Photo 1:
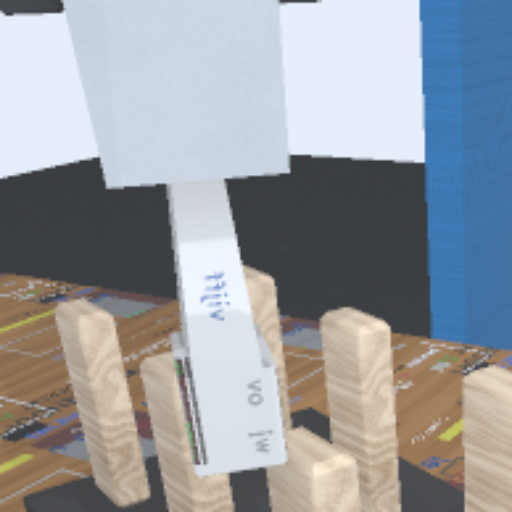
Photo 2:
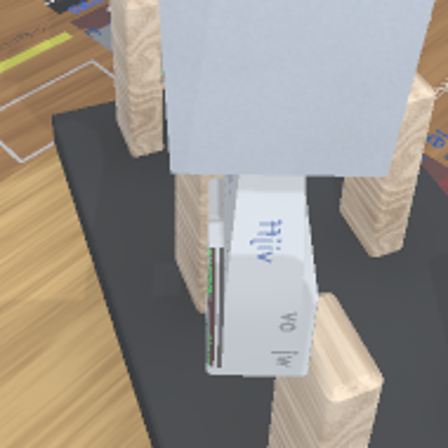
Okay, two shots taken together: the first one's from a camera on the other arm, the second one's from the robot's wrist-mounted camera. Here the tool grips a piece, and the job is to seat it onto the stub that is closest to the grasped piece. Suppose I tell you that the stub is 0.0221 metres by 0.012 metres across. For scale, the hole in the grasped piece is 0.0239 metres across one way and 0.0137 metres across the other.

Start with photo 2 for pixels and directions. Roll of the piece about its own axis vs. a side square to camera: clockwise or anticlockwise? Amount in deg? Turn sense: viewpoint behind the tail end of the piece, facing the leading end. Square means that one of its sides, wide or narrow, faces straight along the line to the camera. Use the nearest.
6.0° anticlockwise
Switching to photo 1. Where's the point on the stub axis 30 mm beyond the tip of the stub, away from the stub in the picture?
(292, 308)
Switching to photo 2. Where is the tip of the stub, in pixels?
(332, 337)
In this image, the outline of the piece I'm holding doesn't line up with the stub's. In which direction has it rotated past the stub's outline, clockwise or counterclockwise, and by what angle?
Clockwise, 21.3°.
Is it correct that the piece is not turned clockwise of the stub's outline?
No
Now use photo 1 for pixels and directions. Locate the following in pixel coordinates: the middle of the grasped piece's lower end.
(235, 442)
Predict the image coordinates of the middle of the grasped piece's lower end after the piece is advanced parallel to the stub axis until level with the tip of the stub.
(235, 443)
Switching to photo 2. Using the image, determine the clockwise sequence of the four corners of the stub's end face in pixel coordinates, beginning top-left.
(293, 305), (328, 294), (373, 371), (336, 386)
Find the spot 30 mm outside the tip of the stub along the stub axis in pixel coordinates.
(349, 233)
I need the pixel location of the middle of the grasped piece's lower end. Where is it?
(254, 308)
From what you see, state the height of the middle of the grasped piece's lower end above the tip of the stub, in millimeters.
0.1
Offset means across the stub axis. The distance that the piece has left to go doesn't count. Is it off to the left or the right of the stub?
left
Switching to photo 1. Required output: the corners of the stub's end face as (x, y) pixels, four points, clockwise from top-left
(270, 436), (301, 426), (346, 452), (314, 463)
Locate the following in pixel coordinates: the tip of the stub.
(307, 444)
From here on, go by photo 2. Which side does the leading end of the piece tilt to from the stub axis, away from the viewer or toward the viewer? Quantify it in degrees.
0.0°
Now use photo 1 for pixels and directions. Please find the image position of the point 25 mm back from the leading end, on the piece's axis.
(217, 331)
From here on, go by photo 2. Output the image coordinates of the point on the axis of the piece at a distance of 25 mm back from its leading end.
(260, 223)
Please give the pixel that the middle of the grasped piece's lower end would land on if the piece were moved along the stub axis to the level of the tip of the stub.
(254, 308)
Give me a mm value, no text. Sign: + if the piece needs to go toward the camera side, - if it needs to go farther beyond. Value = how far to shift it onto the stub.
3.5
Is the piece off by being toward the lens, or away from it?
Away from the lens, 3.5 mm.
